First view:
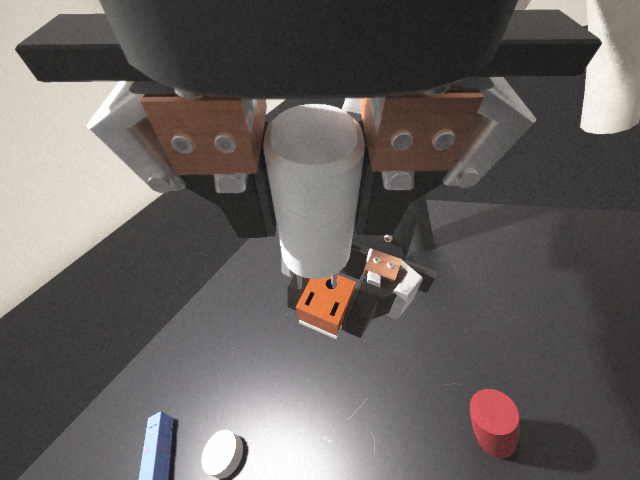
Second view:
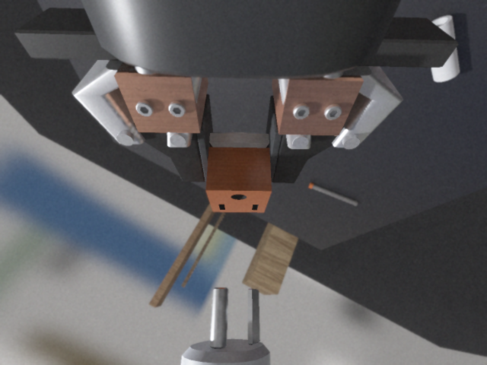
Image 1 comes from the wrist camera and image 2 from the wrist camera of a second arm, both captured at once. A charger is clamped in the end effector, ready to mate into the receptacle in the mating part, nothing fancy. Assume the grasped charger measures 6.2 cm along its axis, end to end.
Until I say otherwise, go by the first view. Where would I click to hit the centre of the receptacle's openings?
(326, 294)
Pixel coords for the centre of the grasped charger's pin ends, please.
(316, 269)
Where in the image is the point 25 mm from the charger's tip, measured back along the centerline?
(315, 230)
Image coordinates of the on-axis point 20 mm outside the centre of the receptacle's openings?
(326, 274)
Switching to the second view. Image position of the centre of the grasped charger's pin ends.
(229, 288)
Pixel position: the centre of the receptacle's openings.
(238, 202)
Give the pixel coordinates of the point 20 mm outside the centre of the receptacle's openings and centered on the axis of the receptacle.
(237, 260)
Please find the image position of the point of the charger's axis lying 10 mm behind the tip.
(228, 324)
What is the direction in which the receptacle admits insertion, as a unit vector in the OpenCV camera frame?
[0.00, -0.91, 0.41]
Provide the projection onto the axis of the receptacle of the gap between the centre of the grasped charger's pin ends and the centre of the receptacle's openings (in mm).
28.5
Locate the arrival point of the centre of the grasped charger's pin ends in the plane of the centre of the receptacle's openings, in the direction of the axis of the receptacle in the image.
(231, 205)
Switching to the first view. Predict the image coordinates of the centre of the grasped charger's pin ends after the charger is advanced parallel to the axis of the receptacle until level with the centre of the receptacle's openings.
(318, 298)
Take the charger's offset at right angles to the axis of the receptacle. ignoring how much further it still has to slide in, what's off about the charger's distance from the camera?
it's too close
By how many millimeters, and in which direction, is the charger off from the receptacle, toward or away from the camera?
2.1 mm toward the camera
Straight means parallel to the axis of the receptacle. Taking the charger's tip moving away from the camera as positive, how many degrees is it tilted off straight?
-3°
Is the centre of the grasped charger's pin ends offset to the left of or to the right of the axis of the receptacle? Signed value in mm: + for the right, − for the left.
-3.9
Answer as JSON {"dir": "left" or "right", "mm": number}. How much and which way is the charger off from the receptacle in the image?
{"dir": "left", "mm": 3.9}
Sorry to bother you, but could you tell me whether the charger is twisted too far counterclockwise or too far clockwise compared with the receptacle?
Counterclockwise
